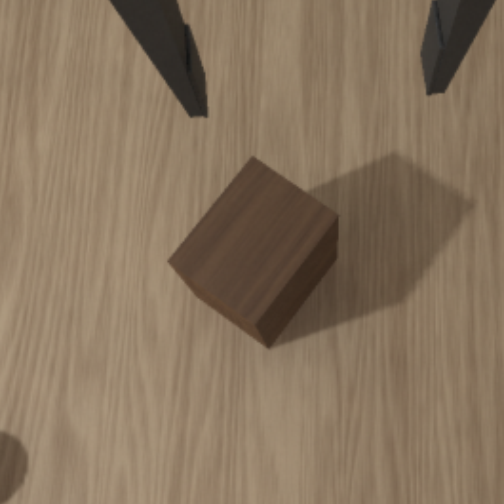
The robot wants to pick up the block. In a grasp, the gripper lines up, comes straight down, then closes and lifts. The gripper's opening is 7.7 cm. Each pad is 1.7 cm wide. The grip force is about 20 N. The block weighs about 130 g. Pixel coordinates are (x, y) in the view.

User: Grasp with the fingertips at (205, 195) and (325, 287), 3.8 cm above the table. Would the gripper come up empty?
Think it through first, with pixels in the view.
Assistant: Way in: clear.
The fingers overlap it by 3.0 cm from their tips.
Width at the pads: 4.9 cm
Once gripped, the pads press on it head-on.
Weight: about 130 g
Center of mass: (261, 259), 0.8 cm horizontally from the middle of where it's gripped
The pads can hold that.
Answer: No.
